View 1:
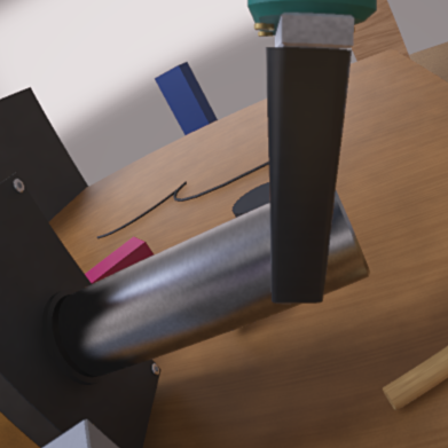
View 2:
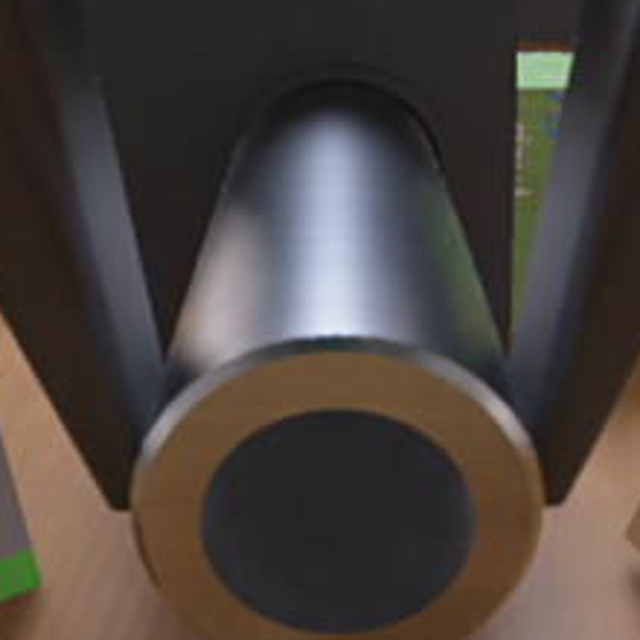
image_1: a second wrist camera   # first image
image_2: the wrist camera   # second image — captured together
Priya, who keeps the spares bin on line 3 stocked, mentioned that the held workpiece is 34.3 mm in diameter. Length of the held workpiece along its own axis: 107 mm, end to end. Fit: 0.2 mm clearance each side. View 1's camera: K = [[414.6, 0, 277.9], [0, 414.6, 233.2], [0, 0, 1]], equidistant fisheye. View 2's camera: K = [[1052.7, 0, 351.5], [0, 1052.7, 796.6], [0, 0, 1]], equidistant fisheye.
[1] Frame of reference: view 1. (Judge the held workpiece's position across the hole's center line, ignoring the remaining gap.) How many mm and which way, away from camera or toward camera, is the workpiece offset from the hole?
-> 0.9 mm toward the camera.
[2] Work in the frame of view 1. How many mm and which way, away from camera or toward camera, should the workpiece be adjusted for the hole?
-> 0.9 mm away from the camera.
